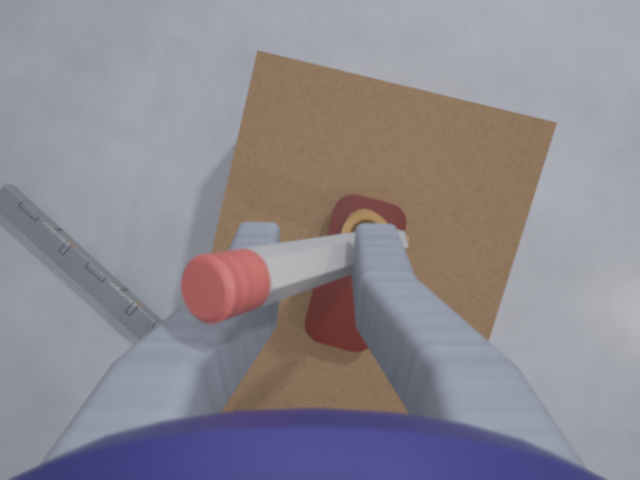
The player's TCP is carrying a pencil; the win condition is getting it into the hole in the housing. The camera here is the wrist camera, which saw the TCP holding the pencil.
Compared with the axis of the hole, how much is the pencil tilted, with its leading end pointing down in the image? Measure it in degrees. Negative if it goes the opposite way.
+1
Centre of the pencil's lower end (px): [409, 238]
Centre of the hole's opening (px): [366, 236]
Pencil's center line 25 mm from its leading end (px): [388, 243]
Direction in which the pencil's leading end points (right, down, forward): [0.46, -0.07, 0.88]
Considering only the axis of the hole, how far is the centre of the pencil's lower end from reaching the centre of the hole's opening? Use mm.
Unclear from nearly end-on: probably 0 to 10 mm. A look from the side would help.
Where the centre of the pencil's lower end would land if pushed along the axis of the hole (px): [408, 237]
